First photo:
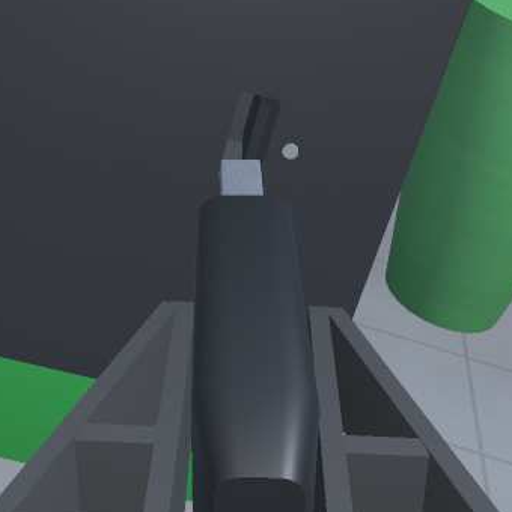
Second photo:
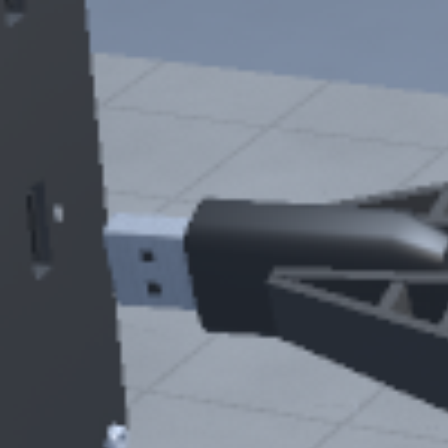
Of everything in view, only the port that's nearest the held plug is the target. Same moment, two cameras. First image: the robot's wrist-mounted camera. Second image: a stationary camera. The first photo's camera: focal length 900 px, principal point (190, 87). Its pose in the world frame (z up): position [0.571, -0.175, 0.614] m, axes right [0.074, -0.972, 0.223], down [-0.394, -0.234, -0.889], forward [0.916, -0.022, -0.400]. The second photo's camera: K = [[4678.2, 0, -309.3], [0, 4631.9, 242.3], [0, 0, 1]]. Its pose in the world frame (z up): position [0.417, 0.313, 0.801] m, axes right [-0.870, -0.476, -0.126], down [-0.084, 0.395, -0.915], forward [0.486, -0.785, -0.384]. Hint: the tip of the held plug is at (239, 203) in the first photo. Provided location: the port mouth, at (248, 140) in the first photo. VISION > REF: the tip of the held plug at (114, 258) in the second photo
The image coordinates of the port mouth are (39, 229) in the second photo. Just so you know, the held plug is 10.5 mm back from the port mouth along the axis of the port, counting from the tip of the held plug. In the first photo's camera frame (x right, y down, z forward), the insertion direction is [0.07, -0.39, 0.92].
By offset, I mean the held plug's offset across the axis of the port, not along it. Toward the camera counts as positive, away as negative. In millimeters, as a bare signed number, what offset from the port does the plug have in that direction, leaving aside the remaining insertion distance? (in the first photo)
-3.0
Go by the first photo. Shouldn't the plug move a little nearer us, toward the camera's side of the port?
Yes
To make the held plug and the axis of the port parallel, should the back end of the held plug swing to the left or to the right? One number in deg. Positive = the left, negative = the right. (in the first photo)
3
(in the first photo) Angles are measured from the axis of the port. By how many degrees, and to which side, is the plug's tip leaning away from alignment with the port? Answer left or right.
3 degrees, left
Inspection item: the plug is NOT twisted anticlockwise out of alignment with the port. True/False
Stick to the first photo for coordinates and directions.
False
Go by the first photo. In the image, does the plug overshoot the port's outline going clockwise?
No.
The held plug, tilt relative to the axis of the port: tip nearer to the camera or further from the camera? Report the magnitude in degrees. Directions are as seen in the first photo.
Nearer, 1 degree
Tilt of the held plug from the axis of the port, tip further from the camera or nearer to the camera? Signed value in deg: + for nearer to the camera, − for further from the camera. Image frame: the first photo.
1
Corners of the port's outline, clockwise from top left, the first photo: (241, 91), (282, 100), (256, 187), (216, 178)
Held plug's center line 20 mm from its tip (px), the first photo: (245, 312)
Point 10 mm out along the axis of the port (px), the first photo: (247, 179)
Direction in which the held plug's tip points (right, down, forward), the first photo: [0.02, -0.41, 0.91]
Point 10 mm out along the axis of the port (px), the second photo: (109, 236)
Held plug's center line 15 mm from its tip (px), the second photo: (224, 266)
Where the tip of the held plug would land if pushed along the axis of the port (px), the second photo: (41, 252)
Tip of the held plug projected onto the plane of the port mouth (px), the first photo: (241, 161)
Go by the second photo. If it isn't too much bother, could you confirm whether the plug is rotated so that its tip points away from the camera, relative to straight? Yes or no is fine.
No
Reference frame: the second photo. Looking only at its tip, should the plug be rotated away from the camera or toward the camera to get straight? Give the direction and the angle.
Away from the camera, 3°
